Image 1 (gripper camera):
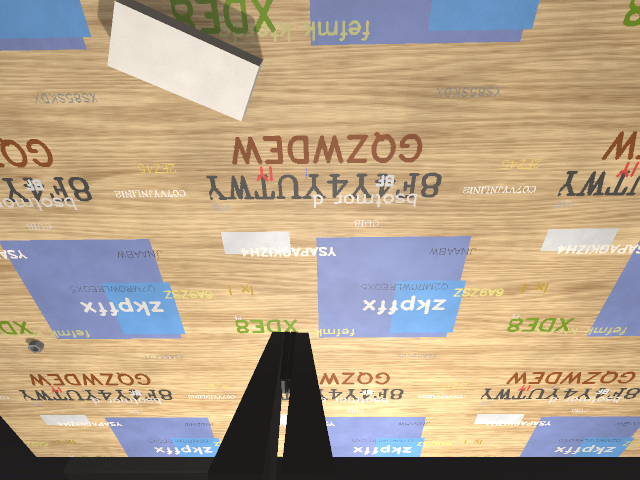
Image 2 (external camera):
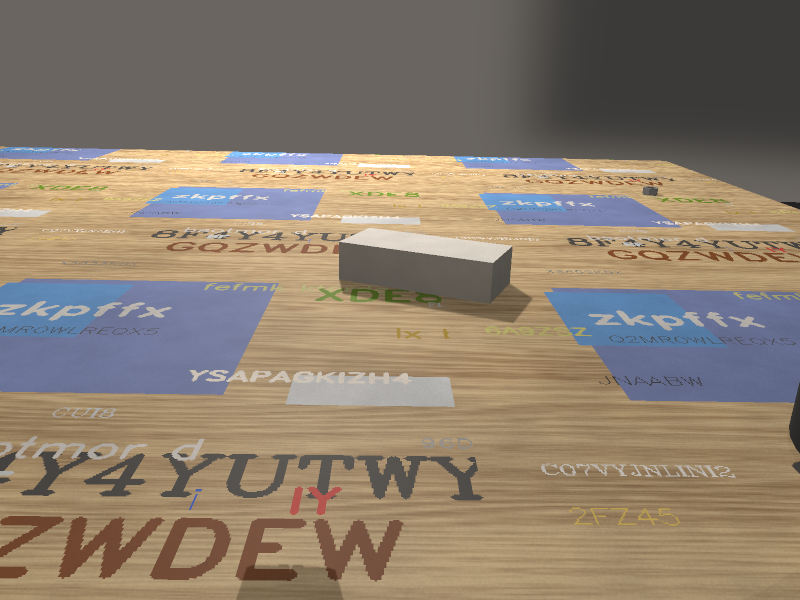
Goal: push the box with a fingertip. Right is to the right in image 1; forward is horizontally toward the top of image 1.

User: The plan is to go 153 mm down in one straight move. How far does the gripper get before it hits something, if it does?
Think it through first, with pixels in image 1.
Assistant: Path of the gripper's tip: [290, 337] to [306, 165]
Height above the table: 188 mm to 35 mm
Nothing is in the way.
Answer: All the way
